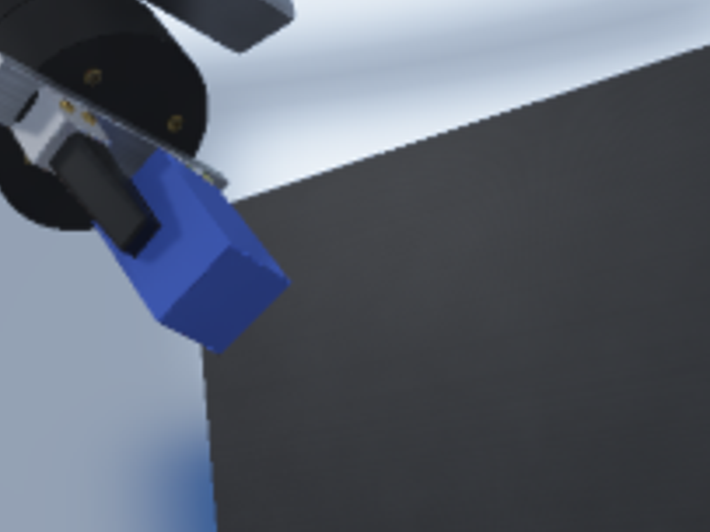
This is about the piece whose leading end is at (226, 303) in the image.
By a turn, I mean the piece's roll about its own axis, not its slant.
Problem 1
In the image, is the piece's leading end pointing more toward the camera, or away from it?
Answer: toward
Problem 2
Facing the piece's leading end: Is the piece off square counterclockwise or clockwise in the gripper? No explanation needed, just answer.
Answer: clockwise
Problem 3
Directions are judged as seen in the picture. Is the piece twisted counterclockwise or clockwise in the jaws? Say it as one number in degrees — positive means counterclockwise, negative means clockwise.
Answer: -5
